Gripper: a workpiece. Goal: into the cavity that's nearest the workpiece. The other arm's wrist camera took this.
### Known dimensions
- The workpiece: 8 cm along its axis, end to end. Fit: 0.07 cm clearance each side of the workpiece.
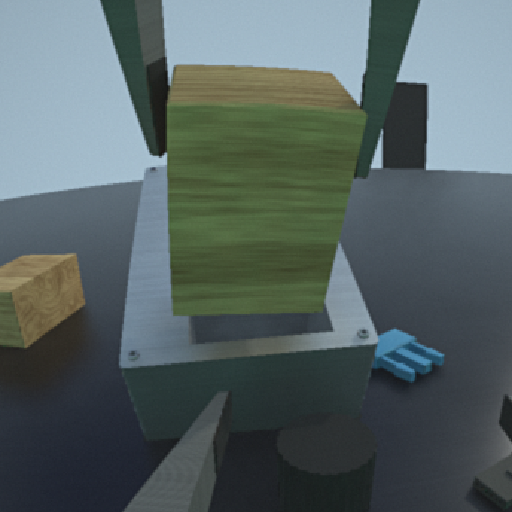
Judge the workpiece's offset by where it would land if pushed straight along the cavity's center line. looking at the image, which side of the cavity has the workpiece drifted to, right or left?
left
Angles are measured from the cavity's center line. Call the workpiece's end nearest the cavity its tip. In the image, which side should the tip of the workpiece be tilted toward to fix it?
Right
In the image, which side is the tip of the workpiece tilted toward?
Left
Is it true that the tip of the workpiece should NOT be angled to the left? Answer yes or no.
yes
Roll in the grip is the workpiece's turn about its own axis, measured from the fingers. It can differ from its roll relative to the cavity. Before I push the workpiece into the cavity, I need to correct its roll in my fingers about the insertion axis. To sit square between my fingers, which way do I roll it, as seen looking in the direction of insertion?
Clockwise
